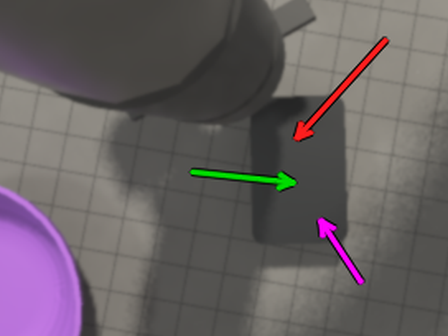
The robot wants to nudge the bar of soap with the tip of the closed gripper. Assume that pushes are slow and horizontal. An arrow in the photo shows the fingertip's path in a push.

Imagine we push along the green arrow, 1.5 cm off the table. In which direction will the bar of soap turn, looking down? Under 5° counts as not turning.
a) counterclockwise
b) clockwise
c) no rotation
a
